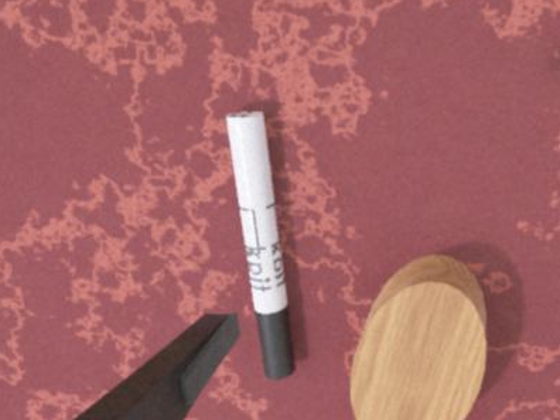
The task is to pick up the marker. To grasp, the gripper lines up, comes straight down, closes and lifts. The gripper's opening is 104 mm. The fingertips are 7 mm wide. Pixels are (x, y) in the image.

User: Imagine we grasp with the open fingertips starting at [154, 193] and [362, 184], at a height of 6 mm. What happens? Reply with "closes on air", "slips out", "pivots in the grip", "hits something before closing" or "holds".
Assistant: holds
